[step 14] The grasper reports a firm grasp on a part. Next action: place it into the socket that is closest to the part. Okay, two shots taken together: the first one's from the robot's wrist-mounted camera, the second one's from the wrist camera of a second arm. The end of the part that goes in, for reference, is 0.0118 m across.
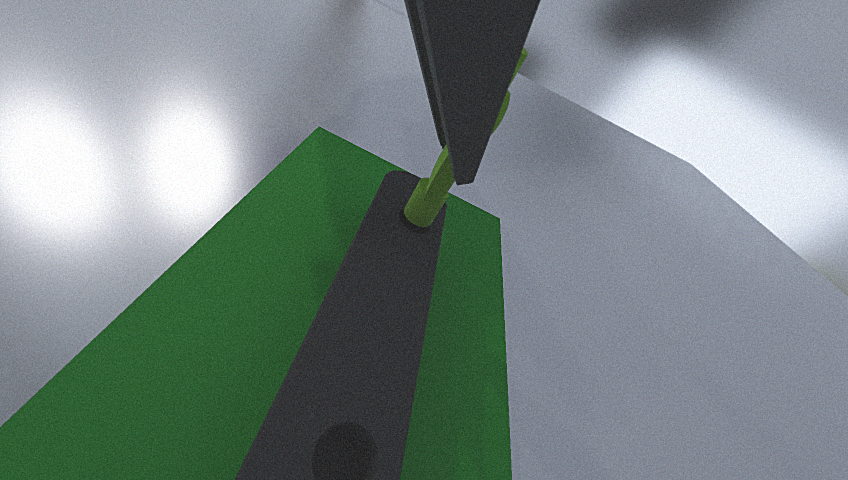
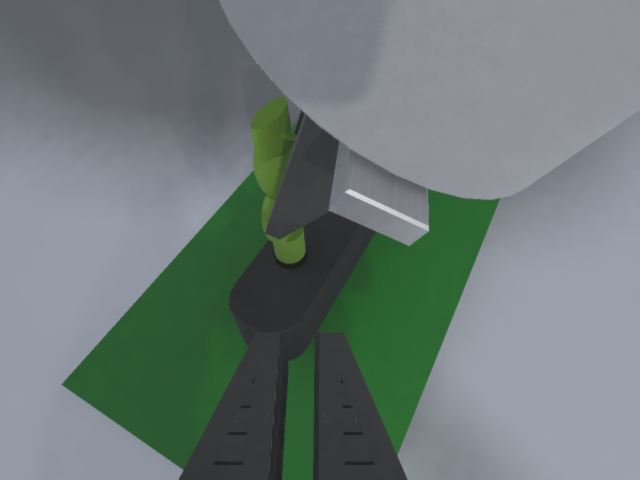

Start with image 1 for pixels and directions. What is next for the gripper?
It's lined up and straight, so guide it straight in.
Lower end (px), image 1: (417, 216)
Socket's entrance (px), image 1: (414, 220)
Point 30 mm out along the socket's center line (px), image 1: (452, 158)
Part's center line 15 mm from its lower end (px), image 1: (435, 186)
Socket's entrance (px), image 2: (291, 254)
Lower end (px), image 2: (290, 251)
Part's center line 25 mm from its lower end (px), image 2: (284, 209)
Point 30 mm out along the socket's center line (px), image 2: (283, 204)
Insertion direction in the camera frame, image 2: [0.03, 0.59, 0.80]
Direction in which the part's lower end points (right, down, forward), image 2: [0.03, 0.59, 0.81]
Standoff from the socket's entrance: 0.24 cm
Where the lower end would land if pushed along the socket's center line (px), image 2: (290, 255)
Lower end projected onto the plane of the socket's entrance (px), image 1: (415, 220)
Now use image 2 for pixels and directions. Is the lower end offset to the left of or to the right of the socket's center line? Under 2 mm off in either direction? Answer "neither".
neither
